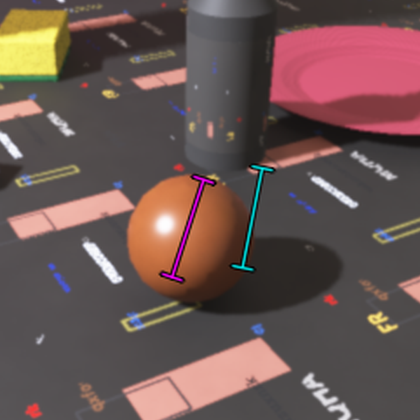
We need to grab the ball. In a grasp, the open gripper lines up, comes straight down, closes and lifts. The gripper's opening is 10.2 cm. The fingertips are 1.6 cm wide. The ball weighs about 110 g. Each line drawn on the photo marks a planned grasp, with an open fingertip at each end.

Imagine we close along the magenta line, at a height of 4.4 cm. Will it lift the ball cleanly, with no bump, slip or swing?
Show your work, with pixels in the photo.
Open fingertips: (172, 277) and (203, 179)
Way in: clear.
The fingers overlap it by 2.7 cm from their tips.
Width at the pads: 6.8 cm
Once gripped, the pads press on it about 10° from head-on.
Weight: about 110 g
Center of mass: (190, 238), 0.2 cm horizontally from the middle of where it's gripped
The pads can hold that.
Answer: Yes
